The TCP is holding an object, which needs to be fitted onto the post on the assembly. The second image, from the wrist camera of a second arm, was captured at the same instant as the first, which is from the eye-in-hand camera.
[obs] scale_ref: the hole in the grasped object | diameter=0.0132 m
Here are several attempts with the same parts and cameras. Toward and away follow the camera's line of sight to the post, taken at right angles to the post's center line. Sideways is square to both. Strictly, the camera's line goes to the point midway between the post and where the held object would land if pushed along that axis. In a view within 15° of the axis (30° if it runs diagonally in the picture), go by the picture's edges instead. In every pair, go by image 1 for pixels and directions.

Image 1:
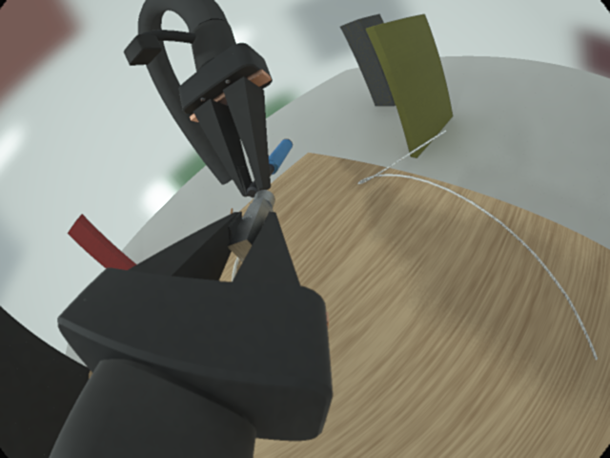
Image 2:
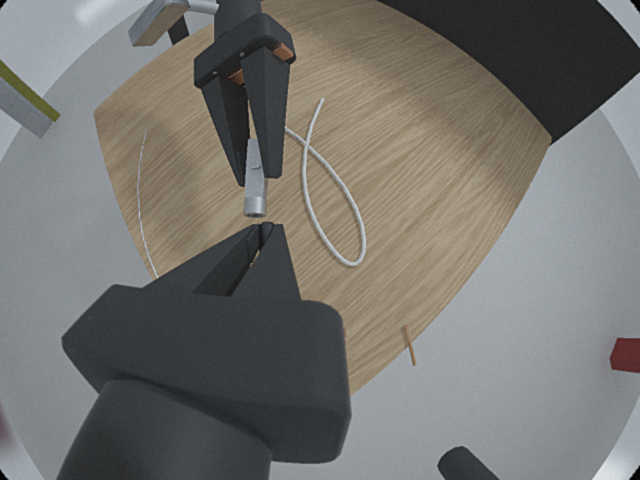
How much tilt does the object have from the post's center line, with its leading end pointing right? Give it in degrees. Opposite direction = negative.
-4.5

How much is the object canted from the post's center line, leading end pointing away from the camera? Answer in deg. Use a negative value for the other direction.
-2.5
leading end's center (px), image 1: (265, 198)
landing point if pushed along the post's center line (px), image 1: (266, 195)

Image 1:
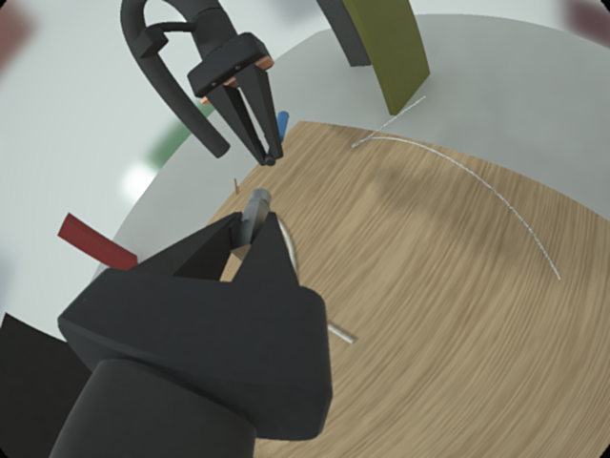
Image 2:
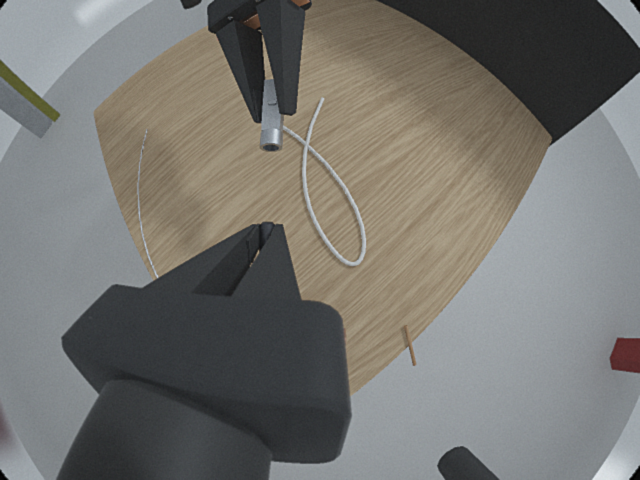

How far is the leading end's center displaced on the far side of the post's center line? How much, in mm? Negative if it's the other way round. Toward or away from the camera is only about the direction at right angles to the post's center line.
0

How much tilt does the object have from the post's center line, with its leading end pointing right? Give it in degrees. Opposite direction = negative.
0.0

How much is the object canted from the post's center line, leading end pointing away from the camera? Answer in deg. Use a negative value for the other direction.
0.0
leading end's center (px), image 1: (261, 196)
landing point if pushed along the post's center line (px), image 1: (269, 162)

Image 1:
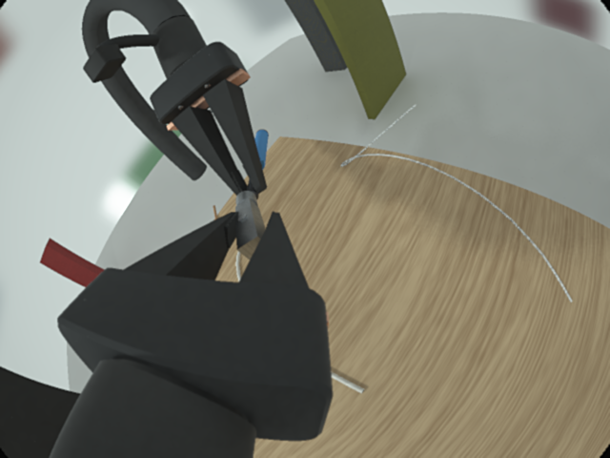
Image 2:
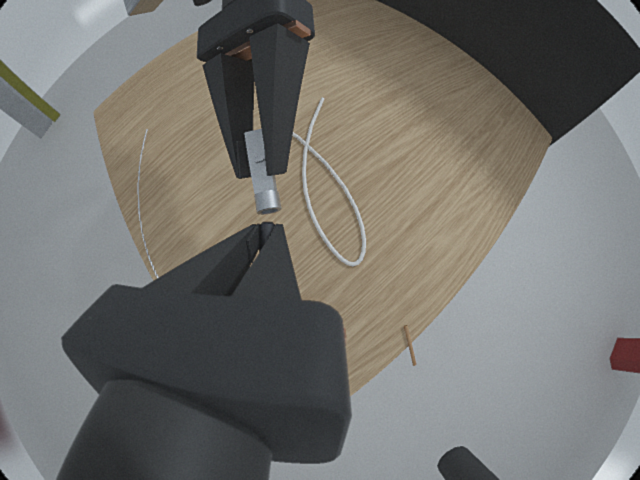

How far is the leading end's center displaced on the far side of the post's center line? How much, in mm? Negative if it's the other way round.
-2

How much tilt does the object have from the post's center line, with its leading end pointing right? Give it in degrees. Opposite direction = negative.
-10.3

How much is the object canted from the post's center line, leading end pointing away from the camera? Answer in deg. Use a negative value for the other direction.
6.3
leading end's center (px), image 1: (246, 199)
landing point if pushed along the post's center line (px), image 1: (246, 194)

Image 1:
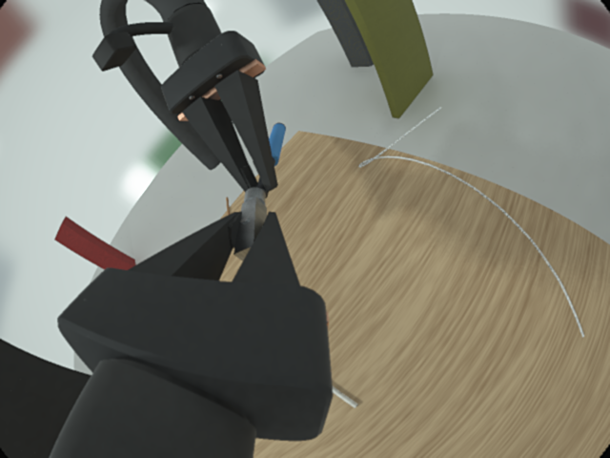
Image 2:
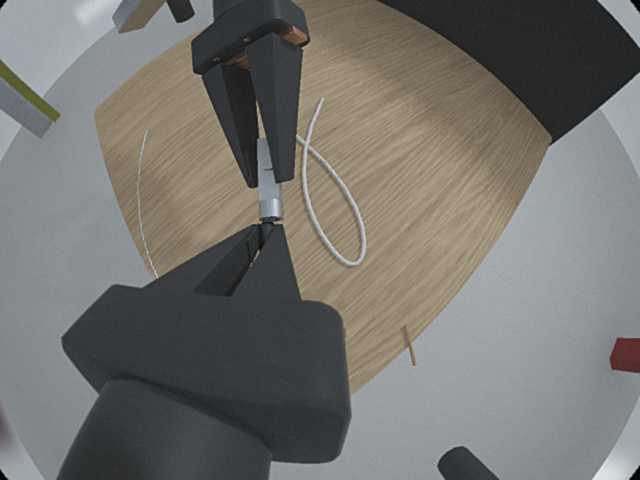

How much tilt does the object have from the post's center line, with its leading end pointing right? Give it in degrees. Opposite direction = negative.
-7.3

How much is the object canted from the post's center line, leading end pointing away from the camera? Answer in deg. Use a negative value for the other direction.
-0.6
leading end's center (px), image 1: (255, 195)
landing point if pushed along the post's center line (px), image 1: (255, 194)
